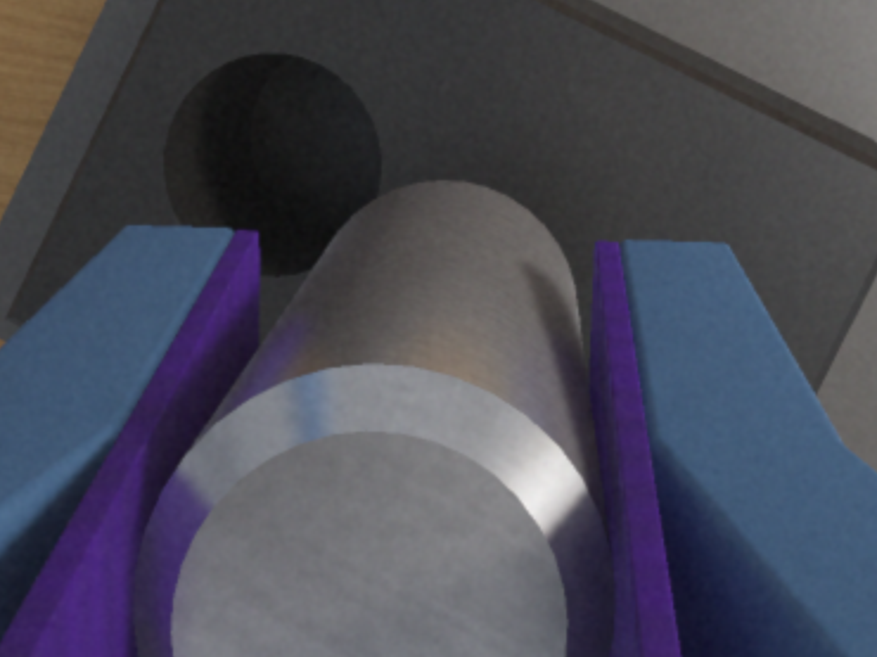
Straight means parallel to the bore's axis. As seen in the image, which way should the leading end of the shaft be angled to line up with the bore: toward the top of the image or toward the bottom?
bottom
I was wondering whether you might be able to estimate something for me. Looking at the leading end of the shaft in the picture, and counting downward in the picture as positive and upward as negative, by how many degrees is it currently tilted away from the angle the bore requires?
-2°
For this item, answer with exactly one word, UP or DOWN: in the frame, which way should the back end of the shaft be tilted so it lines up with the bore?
UP
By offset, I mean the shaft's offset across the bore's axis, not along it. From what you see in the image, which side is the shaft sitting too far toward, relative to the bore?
The right
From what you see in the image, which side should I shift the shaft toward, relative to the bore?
The left
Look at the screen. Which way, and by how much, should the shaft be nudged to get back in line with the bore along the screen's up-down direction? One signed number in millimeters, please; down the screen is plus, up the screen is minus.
-8 mm
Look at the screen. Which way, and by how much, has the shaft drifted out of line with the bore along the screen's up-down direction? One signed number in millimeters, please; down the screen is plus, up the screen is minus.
+8 mm
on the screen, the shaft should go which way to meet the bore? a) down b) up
b
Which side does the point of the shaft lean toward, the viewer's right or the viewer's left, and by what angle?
The viewer's left, 7°
